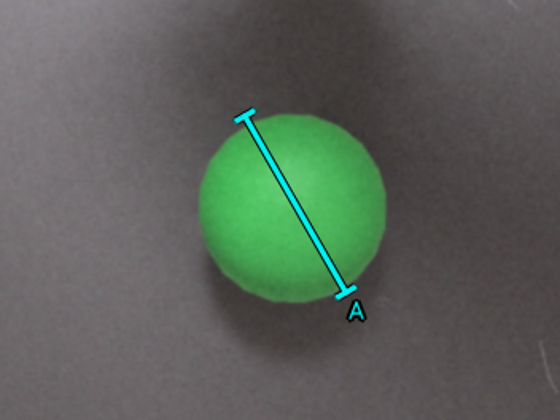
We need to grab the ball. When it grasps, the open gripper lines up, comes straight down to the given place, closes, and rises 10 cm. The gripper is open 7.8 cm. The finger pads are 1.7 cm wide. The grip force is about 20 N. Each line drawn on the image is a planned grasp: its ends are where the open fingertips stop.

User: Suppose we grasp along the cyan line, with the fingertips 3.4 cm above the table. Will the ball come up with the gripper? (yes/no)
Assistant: yes
